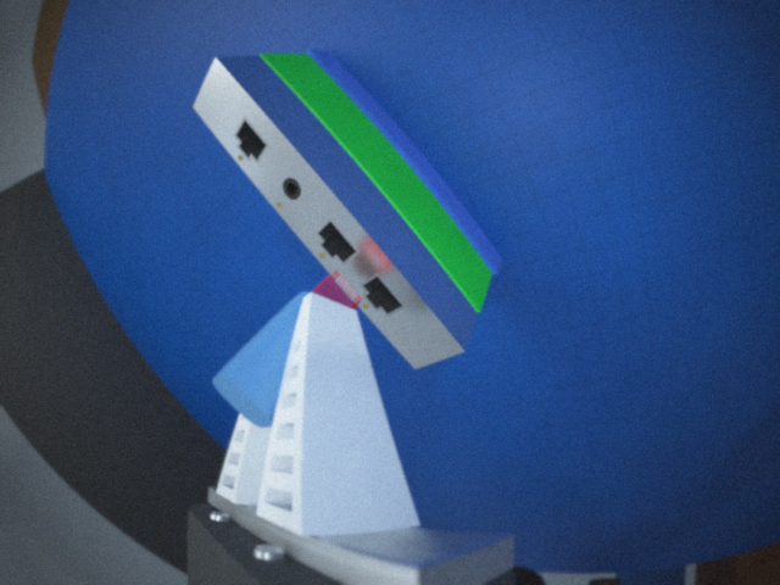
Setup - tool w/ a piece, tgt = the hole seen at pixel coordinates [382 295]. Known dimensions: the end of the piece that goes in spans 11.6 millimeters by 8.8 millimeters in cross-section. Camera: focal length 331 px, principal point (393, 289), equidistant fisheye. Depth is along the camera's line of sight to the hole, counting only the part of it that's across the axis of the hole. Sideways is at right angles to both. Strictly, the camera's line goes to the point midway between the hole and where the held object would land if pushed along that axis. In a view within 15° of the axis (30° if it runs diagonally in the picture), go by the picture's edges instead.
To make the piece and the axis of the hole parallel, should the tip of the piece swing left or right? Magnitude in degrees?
0 degrees

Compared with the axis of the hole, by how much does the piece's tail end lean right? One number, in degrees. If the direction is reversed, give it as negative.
0

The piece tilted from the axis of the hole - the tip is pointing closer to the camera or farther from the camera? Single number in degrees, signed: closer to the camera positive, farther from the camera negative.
0
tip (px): (343, 288)
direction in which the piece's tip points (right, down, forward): [0.38, -0.53, 0.76]
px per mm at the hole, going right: 3.2

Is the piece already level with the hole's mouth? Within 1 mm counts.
no
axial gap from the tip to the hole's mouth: 7.3 mm
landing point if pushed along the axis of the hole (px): (355, 276)
